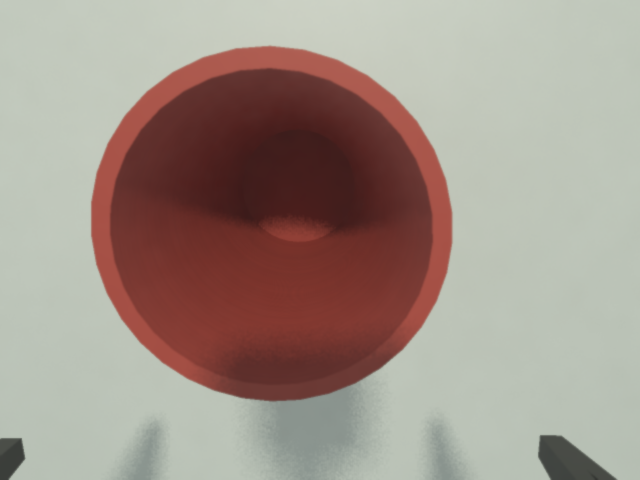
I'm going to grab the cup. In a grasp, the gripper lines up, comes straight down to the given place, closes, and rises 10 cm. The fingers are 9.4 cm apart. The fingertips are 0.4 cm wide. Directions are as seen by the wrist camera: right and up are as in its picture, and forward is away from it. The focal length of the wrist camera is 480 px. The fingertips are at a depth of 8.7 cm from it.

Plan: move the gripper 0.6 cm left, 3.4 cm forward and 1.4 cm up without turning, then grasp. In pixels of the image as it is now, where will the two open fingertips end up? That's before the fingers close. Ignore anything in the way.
[80, 335] and [452, 332]

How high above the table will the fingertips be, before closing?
5.6 cm

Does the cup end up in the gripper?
No
